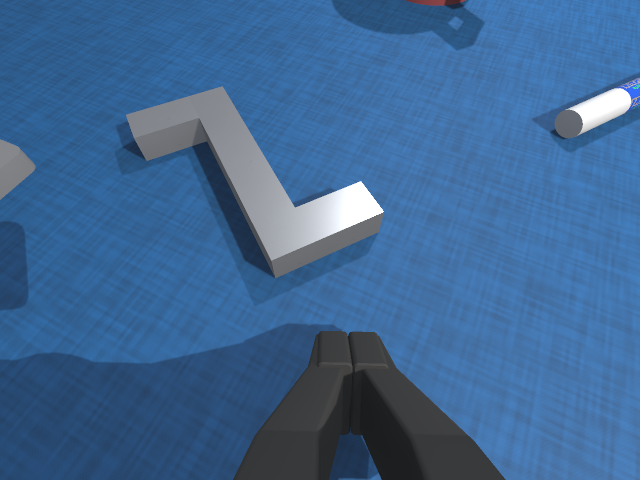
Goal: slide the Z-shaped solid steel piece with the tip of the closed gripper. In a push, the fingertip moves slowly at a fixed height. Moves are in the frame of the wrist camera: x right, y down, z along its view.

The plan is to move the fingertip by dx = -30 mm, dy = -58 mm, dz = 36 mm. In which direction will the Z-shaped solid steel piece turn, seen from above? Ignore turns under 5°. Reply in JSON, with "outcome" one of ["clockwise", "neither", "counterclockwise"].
{"outcome": "neither"}

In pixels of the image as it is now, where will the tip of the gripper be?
(278, 212)

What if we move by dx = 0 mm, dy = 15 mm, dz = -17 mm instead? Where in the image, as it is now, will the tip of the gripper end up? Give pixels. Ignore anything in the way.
(350, 424)
